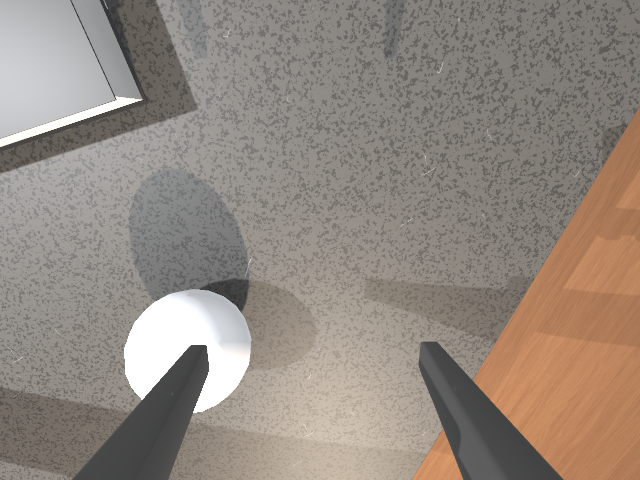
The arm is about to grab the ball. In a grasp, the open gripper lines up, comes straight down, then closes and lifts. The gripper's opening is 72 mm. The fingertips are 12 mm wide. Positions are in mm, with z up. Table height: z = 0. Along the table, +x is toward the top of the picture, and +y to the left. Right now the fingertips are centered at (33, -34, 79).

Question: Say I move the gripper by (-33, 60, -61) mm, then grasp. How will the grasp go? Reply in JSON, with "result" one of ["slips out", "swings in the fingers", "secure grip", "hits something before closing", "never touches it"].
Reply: {"result": "secure grip"}

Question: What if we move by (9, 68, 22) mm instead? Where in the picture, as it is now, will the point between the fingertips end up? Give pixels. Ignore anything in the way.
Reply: (62, 383)

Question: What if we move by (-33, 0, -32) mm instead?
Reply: (314, 370)

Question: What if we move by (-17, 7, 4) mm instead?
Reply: (294, 403)

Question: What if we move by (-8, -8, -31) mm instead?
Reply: (332, 325)

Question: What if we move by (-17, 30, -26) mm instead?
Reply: (244, 351)

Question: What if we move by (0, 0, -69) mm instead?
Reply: (313, 271)

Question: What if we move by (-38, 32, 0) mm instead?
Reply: (230, 441)

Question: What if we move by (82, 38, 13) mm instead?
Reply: (145, 92)
